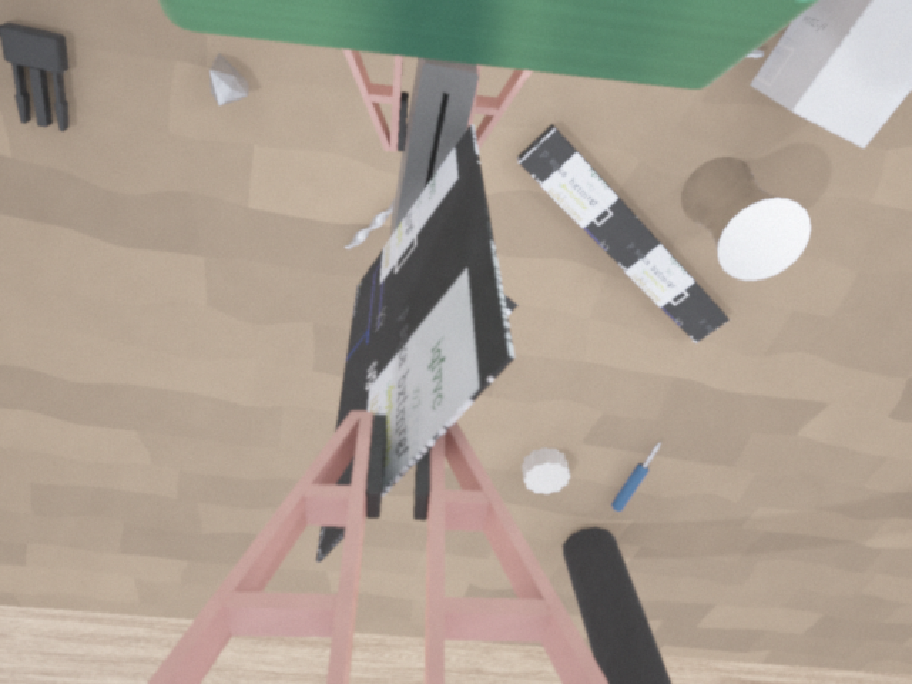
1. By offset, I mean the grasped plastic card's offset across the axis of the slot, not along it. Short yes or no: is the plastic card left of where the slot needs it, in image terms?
Yes
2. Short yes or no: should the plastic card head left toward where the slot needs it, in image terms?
No
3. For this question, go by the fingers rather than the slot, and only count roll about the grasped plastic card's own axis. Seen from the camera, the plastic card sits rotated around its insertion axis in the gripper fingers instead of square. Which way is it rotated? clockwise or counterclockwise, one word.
clockwise
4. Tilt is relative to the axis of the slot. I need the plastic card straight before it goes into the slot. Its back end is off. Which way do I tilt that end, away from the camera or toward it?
Away from the camera.
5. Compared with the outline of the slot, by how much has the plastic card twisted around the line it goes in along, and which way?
Clockwise, 23°.
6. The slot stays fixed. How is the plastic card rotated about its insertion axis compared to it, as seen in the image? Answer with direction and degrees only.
clockwise 23 degrees
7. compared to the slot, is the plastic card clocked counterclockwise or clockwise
clockwise
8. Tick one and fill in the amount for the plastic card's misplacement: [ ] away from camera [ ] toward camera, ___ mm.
Away from camera, 2.5 mm
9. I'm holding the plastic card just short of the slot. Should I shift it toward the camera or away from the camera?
I should shift it toward the camera.
